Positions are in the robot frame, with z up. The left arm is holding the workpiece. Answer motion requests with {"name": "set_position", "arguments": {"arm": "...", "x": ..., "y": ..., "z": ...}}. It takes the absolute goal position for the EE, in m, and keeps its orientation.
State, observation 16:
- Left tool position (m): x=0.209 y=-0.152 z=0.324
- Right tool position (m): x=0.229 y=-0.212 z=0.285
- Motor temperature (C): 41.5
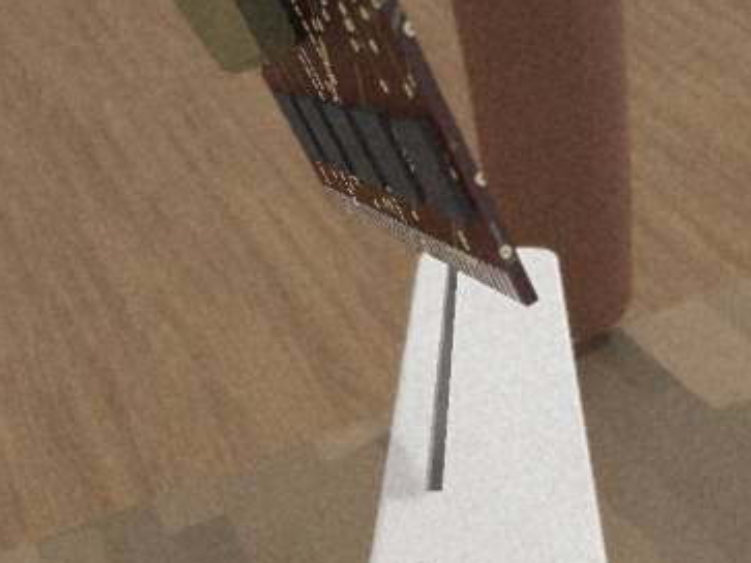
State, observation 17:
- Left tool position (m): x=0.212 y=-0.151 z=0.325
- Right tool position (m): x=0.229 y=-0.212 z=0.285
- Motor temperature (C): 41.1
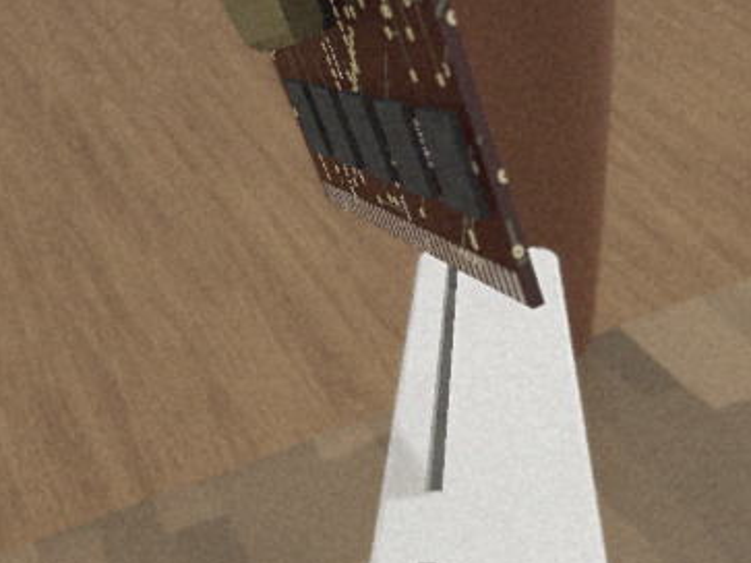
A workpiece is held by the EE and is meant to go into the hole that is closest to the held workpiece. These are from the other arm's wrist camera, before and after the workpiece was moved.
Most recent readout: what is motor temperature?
41.1 C
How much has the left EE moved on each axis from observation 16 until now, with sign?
x=0.003 y=0.001 z=0.001
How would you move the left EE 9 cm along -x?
{"name": "set_position", "arguments": {"arm": "left", "x": 0.122, "y": -0.151, "z": 0.325}}
